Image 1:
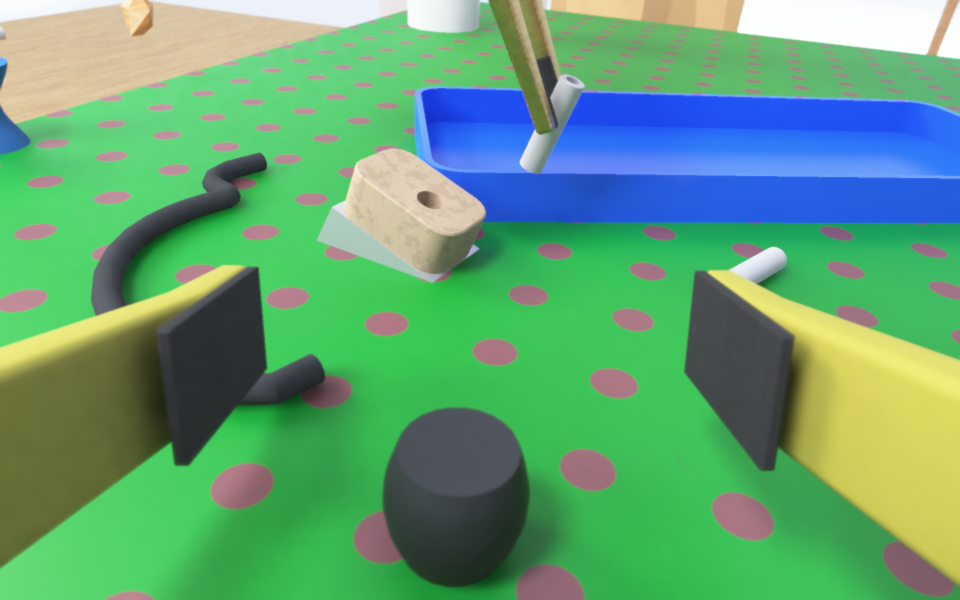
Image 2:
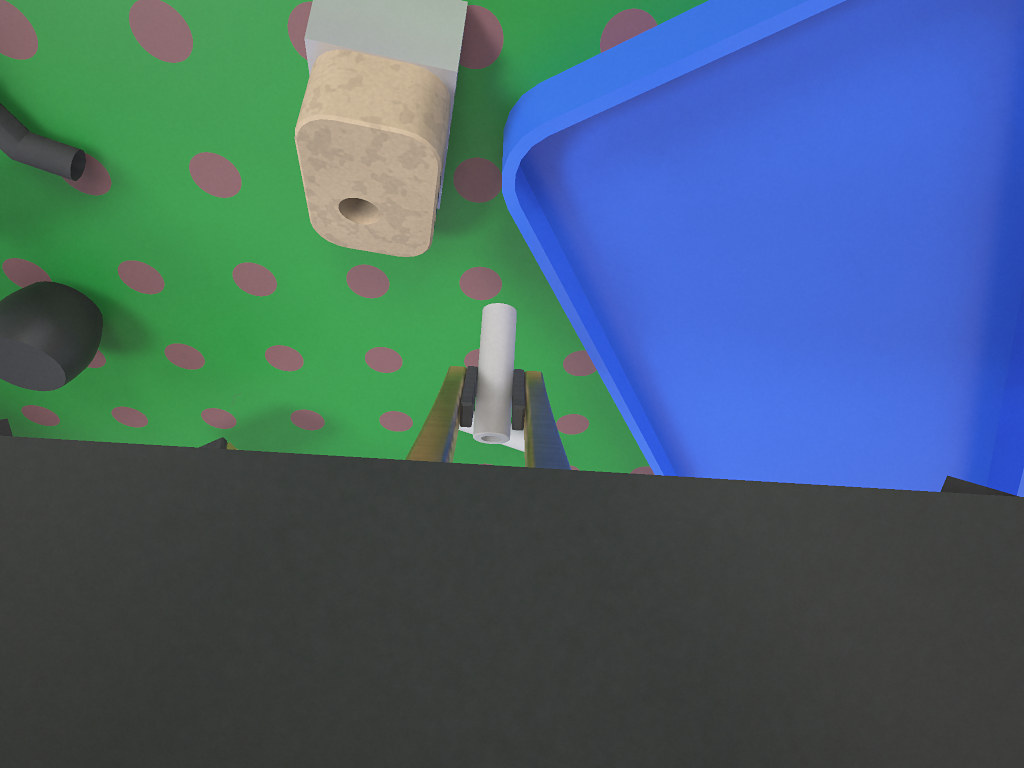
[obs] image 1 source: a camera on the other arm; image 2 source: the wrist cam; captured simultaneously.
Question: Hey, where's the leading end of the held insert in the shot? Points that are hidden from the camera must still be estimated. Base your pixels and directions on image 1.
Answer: (530, 166)

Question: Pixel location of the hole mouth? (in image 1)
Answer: (430, 200)

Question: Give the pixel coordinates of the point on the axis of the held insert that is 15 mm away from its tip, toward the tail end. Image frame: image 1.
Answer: (551, 124)

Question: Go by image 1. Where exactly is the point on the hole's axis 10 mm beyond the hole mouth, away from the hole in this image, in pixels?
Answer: (441, 171)

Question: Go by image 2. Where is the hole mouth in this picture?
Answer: (359, 211)

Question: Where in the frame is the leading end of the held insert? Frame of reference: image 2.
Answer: (499, 311)

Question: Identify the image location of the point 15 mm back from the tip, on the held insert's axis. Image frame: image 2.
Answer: (495, 375)

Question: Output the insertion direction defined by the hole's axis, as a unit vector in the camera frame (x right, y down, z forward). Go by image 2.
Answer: [0.08, -0.92, 0.38]

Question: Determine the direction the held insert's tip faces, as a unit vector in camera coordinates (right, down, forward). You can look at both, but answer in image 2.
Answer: [0.05, -0.93, 0.38]

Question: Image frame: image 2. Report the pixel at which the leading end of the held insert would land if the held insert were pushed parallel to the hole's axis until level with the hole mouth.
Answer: (503, 273)

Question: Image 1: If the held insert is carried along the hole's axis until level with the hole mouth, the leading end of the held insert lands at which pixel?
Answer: (518, 191)

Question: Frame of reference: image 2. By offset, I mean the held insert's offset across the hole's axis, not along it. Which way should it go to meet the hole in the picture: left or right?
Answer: Left

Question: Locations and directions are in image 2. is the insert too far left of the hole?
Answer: no

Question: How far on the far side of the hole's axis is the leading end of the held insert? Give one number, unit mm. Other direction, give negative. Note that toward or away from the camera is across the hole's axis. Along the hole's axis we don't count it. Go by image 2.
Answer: 12.9

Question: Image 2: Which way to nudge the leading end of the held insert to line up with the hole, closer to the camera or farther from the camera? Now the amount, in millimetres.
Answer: 12.9 mm closer
